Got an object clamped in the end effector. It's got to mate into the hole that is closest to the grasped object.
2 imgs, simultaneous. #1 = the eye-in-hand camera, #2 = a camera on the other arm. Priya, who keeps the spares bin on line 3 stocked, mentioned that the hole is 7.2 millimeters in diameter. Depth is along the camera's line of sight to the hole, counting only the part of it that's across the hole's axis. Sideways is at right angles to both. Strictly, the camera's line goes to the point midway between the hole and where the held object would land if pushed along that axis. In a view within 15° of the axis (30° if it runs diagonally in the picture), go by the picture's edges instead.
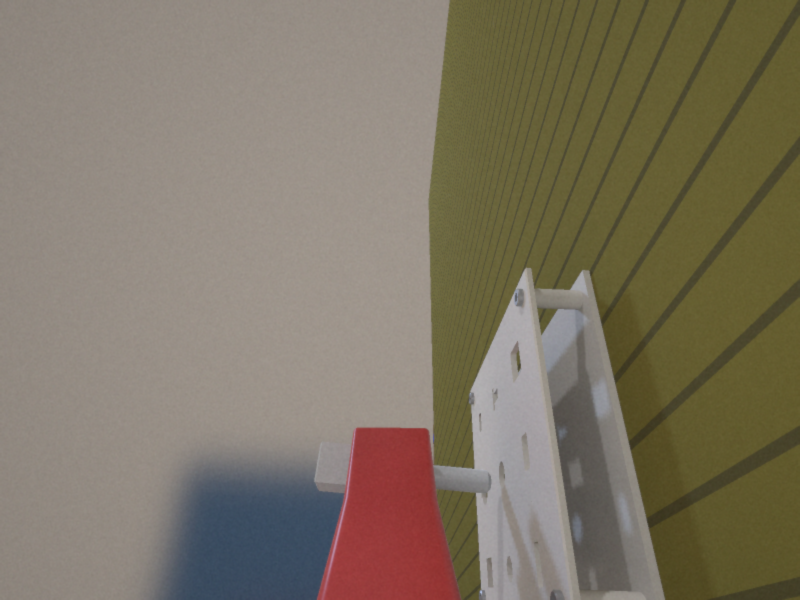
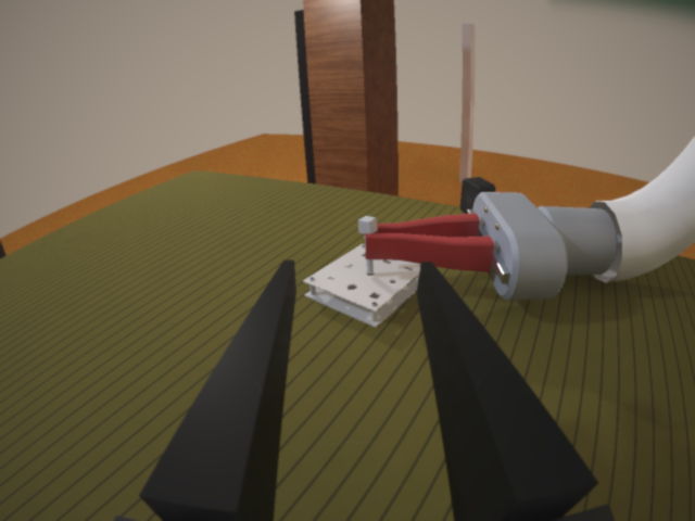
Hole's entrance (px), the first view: (501, 474)
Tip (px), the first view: (489, 482)
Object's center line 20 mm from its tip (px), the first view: (420, 475)
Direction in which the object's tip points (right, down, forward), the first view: [1.00, 0.09, 0.00]
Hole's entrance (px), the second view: (370, 273)
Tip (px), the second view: (370, 272)
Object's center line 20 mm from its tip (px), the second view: (369, 251)
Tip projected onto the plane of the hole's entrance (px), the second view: (370, 275)
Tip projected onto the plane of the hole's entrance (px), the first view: (500, 482)
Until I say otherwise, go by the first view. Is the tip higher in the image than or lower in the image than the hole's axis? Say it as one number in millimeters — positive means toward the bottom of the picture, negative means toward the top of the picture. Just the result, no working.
2.0
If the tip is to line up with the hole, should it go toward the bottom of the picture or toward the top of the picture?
Up
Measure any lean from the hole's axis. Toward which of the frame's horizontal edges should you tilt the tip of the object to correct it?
Toward the top edge
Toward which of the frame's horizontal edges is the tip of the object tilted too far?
Toward the bottom edge
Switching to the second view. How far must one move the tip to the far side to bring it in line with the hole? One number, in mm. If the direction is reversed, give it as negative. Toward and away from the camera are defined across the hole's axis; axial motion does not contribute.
3.1
